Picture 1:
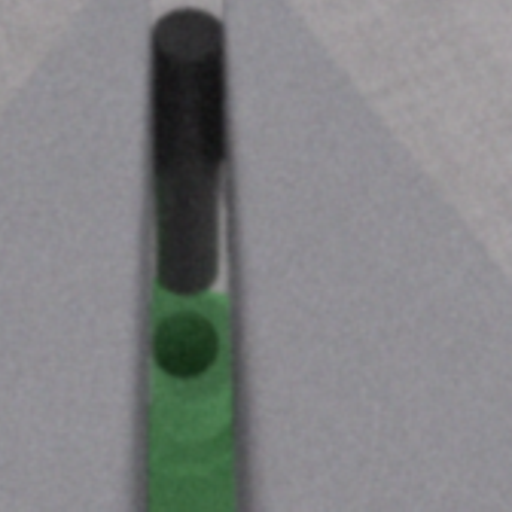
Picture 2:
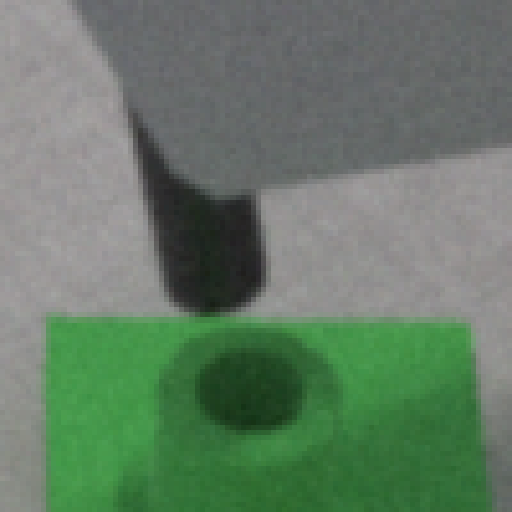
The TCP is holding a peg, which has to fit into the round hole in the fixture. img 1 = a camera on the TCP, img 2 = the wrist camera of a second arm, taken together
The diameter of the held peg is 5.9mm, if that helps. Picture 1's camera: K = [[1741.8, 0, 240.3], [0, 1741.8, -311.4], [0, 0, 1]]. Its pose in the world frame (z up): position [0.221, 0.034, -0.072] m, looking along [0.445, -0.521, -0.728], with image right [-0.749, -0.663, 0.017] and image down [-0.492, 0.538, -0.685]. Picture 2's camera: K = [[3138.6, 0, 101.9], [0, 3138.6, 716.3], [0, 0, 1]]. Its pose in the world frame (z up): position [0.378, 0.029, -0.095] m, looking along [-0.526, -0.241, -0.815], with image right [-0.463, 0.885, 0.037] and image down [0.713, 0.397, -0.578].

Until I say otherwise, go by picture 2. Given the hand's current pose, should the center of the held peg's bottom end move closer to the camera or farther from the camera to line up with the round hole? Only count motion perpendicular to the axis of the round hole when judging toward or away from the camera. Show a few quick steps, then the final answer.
Picture 2: bottom at (216, 278), round hole at (251, 390)
Picture 1: bottom at (186, 270), round hole at (184, 344)
Let g be the gap along the axis, d the offset away from picture 2's camera, and s the offset to the right in picture 2
s ≈ -2.6 mm
In picture 2 it looks 5.8 mm out along the axis: 0.66 g + 0.75 d + 0.01 s = 5.8
In picture 1 it looks 0.3 mm across the axis (right is positive): 0.93 d - 0.37 s = 0.3
Solving: g = 9.6 mm, d = -0.7 mm
=> Farther
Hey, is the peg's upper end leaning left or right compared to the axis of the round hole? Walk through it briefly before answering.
Bottom at (216, 278)
10 mm back along its center line: (192, 152)
If it were straight, that would be at (228, 145)
The difference has a component of 35.3 px left
At about 19.25 px/mm, that's 35.3 / 19.25 = 1.8 mm
Its upper end leans asin(1.8 / 10) = 10° that way, so its bottom points right
=> Left
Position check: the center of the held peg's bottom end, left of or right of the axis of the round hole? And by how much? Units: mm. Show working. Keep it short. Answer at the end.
Bottom at (216, 278), round hole at (251, 390)
Gap along the axis ≈ 9.7 mm
Pushed straight in, it lands at (204, 395)
Its miss has a component of 45.7 px left
Scale that way ≈ 17.51 px/mm
Offset = 45.7 / 17.51 = 2.6 mm
=> 2.6 mm left
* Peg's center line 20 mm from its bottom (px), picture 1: (187, 120)
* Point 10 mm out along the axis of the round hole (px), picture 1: (184, 297)
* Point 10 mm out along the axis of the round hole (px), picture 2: (265, 269)
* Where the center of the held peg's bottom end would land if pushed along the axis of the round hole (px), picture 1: (187, 315)
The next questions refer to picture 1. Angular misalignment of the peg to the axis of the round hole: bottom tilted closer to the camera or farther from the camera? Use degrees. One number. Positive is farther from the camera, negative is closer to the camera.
-11
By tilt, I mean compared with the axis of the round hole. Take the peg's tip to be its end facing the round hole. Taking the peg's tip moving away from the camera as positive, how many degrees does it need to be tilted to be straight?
11°
